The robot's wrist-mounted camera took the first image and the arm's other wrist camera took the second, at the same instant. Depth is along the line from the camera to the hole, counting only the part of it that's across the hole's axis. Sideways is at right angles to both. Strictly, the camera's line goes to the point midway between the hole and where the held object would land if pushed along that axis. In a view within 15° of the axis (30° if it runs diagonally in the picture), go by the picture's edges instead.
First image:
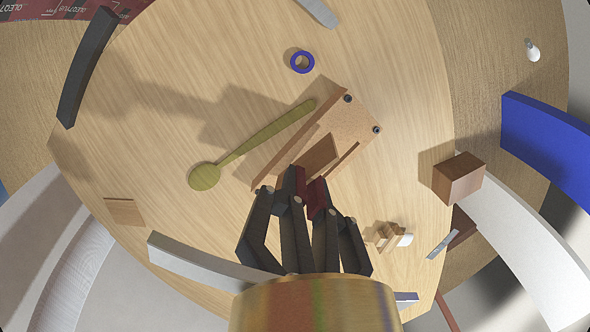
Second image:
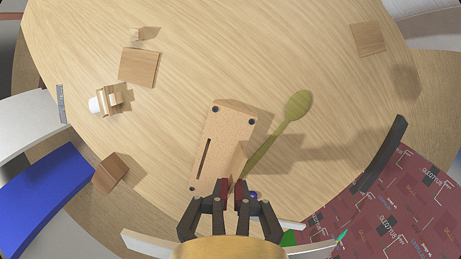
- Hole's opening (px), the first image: (334, 166)
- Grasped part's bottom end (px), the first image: (303, 155)
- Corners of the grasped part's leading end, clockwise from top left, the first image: (278, 175), (330, 131), (332, 134), (280, 177)
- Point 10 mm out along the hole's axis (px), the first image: (337, 171)
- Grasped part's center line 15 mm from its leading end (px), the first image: (303, 164)
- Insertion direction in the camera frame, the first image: [-0.10, -0.46, 0.88]
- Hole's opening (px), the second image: (202, 160)
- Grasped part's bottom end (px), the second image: (229, 164)
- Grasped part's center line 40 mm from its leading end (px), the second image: (232, 183)
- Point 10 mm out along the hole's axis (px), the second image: (200, 165)
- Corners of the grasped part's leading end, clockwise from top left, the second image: (238, 140), (240, 141), (221, 184), (219, 184)
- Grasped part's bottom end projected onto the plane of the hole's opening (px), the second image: (229, 162)
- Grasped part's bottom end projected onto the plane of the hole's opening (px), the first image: (303, 153)
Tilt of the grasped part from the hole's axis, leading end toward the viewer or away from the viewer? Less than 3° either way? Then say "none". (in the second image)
Away
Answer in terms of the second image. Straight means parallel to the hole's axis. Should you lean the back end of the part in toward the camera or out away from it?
away
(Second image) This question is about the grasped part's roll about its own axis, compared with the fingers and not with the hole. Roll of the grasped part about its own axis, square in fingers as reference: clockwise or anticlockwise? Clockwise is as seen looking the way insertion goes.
Clockwise
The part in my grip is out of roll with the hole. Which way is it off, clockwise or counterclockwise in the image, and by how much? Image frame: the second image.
Clockwise, by 3.4°.
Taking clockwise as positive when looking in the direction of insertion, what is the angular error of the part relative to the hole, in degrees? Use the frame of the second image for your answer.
3.4°
